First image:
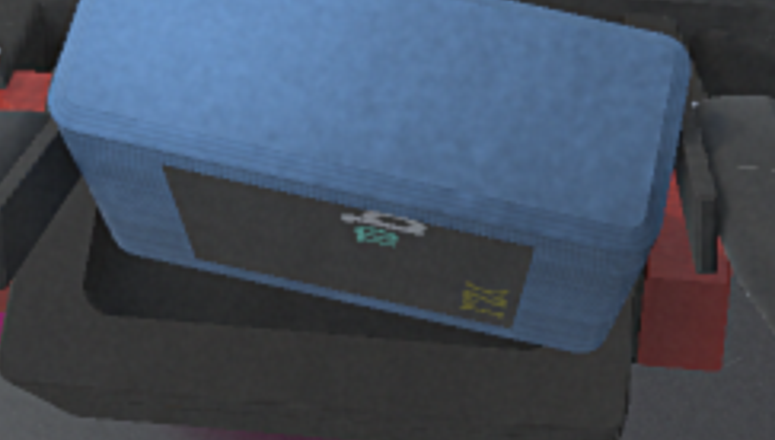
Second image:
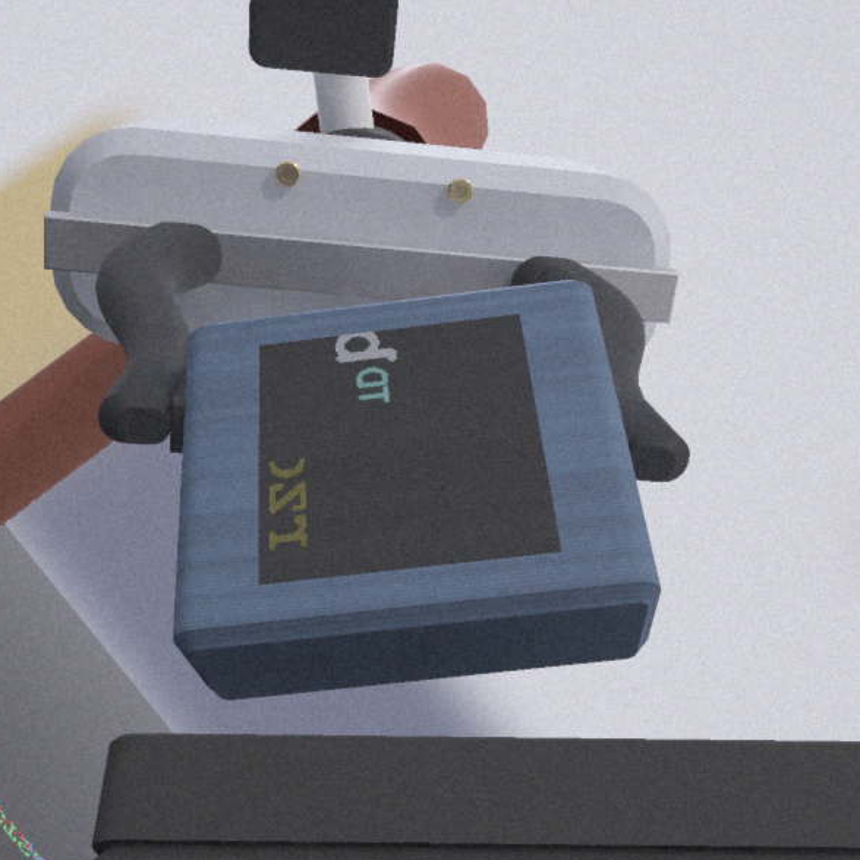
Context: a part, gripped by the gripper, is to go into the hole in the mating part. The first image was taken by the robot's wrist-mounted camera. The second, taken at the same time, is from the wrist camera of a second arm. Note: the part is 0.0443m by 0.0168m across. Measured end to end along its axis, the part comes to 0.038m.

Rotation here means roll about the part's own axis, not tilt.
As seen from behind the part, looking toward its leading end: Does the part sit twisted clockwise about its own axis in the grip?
yes
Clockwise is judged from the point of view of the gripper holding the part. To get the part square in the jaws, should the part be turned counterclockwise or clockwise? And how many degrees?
12.8 degrees counterclockwise
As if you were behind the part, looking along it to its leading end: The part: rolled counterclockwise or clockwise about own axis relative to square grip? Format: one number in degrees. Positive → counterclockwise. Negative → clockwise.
-12.8
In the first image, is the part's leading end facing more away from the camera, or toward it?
away
